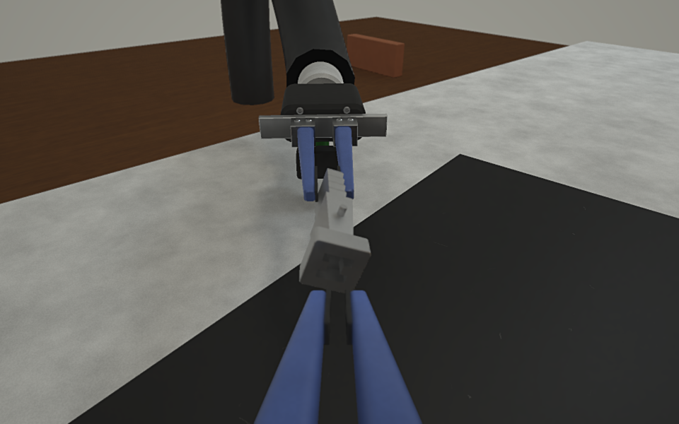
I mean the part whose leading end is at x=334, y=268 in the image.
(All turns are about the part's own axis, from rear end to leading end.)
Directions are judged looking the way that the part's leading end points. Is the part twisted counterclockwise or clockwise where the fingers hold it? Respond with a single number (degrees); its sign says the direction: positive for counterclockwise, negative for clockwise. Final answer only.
19
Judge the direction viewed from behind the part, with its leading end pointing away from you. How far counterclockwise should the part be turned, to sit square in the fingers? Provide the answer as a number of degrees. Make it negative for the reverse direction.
-19
